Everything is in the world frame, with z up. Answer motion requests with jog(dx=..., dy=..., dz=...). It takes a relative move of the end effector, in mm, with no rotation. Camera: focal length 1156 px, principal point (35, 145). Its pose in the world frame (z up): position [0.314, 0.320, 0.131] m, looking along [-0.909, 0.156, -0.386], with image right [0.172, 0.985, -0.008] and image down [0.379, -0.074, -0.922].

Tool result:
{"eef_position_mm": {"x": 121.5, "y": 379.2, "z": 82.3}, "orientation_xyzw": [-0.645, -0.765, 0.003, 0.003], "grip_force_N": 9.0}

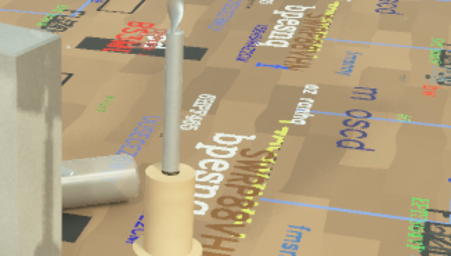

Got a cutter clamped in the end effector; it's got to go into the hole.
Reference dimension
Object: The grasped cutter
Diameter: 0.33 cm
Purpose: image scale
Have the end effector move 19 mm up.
jog(dx=0.0, dy=0.0, dz=19.0)
